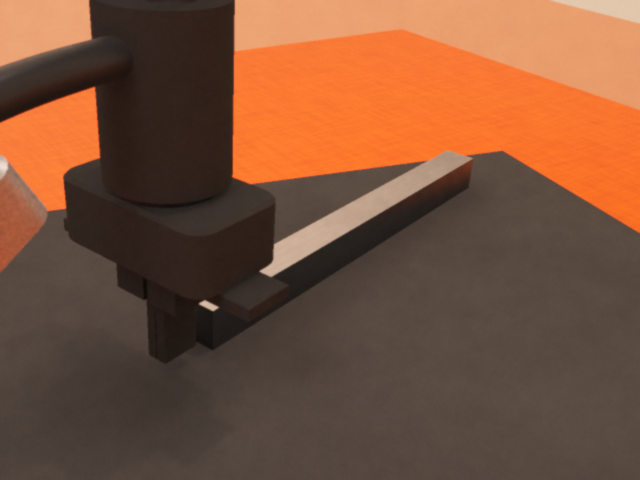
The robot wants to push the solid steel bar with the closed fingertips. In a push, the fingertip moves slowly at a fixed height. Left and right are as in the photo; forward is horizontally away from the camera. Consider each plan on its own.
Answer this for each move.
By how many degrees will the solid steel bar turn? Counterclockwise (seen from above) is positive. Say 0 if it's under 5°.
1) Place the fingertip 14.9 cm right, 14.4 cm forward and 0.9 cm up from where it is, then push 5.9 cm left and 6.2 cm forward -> 25
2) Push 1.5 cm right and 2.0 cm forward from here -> 0
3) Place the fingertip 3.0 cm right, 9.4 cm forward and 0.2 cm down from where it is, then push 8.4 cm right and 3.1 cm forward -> 0
